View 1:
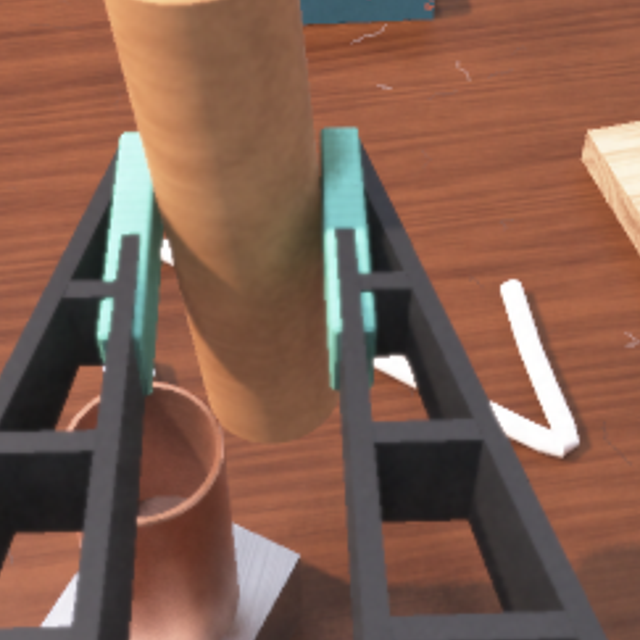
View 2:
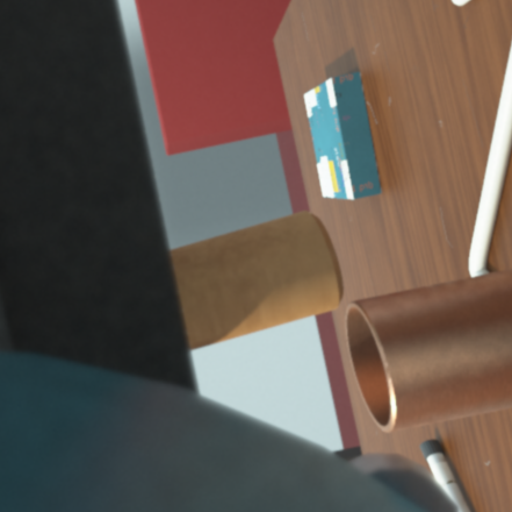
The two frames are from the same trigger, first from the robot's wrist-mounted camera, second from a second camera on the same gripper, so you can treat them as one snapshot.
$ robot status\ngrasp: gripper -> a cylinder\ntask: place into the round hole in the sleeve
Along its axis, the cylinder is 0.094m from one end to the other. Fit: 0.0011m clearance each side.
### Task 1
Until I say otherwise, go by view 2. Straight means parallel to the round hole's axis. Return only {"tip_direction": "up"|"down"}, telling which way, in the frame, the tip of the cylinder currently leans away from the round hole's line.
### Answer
{"tip_direction": "up"}
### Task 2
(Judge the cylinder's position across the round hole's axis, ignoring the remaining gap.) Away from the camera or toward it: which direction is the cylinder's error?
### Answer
Away from the camera.
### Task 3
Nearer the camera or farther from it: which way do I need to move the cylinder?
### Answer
Nearer the camera.
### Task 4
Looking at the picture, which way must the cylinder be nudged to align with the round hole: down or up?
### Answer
Down
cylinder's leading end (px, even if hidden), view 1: [275, 390]
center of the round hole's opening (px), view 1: [140, 449]
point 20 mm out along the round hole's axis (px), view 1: [127, 380]
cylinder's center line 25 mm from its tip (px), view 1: [259, 301]
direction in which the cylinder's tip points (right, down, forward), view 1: [0.09, 0.69, 0.72]
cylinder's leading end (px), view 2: [326, 257]
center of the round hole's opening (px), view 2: [366, 365]
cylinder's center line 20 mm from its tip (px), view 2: [241, 282]
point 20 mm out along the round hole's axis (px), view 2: [275, 384]
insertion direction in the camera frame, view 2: [0.98, -0.20, -0.02]
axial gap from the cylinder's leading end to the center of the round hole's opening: 2.1 mm
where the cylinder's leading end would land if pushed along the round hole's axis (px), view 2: [335, 255]
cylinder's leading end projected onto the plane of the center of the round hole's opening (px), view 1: [275, 397]
